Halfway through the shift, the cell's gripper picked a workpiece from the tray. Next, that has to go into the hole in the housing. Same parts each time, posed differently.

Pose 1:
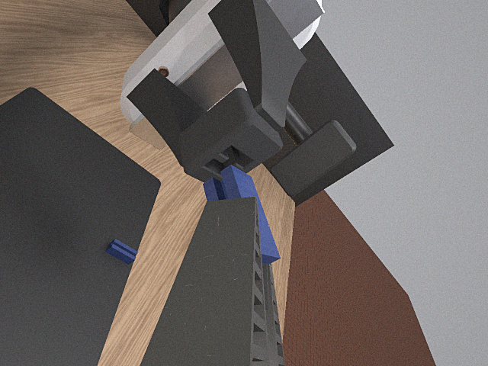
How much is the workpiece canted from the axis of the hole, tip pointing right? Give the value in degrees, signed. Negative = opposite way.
-2
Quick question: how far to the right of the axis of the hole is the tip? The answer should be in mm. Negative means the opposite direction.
-2.0
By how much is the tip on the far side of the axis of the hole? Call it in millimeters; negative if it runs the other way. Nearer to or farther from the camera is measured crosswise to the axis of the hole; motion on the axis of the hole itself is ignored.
1.1
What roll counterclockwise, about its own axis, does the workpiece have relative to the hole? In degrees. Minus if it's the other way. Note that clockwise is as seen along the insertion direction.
-2
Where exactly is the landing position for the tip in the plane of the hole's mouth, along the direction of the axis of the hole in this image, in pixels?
(224, 167)

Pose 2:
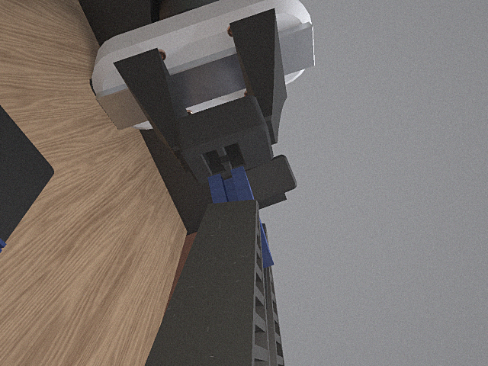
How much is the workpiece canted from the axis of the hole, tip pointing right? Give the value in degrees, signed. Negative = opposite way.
0
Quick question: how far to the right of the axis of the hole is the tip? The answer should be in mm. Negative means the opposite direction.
0.0
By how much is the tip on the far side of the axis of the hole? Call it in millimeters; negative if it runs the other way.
0.0
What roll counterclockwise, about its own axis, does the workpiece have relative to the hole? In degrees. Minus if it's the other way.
0
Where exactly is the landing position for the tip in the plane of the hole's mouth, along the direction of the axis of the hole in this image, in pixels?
(224, 160)
